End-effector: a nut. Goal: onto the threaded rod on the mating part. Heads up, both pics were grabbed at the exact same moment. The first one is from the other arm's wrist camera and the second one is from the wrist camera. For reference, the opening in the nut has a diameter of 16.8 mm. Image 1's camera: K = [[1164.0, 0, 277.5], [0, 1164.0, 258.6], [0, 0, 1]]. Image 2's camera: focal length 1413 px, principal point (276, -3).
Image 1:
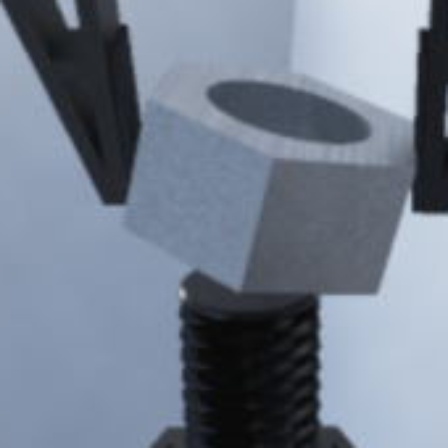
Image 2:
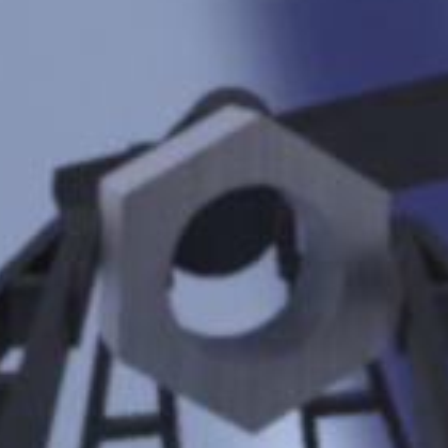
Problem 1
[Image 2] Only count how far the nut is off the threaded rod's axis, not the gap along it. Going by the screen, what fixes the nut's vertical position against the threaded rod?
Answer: Bring it higher
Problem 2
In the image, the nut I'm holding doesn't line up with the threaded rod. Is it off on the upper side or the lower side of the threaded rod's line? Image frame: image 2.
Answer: lower
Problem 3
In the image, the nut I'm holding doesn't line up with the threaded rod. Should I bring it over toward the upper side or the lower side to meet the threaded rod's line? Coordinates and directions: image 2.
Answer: upper
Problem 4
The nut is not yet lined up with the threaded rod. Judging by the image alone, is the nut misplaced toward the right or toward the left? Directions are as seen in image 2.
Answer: Toward the right
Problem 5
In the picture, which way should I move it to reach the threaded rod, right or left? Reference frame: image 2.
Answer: left
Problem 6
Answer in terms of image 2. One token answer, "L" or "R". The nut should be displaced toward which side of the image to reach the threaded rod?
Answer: L
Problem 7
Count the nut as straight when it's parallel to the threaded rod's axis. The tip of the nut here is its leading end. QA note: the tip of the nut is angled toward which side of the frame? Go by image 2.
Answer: Left
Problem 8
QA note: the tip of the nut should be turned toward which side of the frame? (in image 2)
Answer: Right
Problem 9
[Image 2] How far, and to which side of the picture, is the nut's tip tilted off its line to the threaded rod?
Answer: 14° to the left
